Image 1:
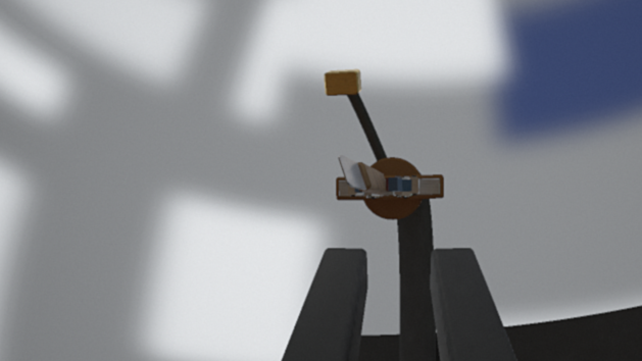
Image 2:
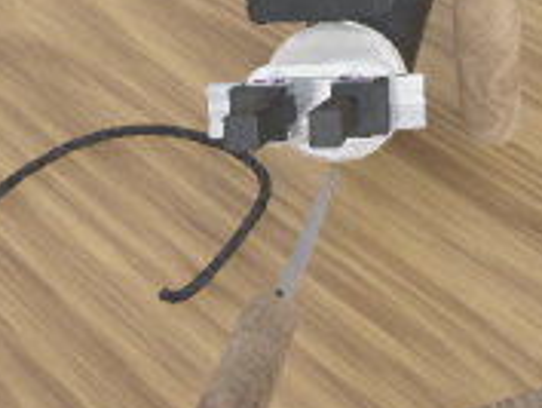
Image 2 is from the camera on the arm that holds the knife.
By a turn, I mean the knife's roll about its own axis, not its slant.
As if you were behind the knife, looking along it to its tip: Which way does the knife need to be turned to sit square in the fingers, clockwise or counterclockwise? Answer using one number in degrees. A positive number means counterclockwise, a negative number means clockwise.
19
